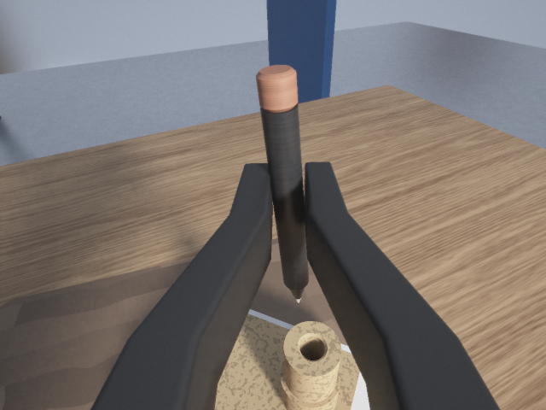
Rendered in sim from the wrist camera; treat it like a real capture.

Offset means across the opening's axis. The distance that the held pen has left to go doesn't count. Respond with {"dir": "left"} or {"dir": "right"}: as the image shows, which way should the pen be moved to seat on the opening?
{"dir": "right"}
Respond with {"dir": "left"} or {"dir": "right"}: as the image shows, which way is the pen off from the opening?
{"dir": "left"}
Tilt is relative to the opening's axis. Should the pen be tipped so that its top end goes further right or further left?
right
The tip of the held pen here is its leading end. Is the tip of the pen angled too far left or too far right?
Too far right
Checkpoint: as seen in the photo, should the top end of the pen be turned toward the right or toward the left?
right
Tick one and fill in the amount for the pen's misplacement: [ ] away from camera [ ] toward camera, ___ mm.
Away from camera, 6 mm
